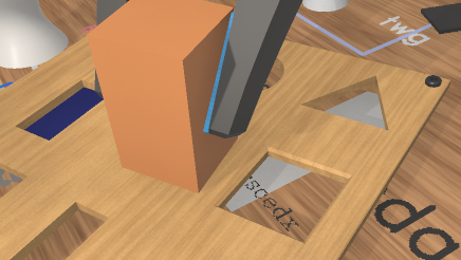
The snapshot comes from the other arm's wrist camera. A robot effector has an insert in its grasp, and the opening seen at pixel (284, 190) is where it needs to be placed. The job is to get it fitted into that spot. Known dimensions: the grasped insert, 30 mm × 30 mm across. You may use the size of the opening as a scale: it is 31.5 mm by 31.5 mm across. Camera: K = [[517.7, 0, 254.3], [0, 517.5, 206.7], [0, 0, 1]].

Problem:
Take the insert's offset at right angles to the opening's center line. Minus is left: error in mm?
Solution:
-33 mm

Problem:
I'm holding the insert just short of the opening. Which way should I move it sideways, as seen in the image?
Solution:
Right.

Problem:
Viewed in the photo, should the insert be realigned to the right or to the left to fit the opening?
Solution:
Right

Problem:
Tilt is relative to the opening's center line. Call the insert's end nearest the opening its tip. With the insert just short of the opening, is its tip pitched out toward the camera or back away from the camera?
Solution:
Back away from the camera

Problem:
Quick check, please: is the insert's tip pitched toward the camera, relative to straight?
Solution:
No

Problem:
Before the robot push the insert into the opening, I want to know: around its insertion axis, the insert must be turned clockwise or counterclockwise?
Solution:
Clockwise

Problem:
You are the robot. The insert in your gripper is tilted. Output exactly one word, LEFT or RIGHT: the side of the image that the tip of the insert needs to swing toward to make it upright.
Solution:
RIGHT

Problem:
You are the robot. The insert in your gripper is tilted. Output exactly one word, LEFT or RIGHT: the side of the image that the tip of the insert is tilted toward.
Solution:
LEFT

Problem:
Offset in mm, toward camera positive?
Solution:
-23 mm

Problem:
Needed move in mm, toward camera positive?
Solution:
23 mm
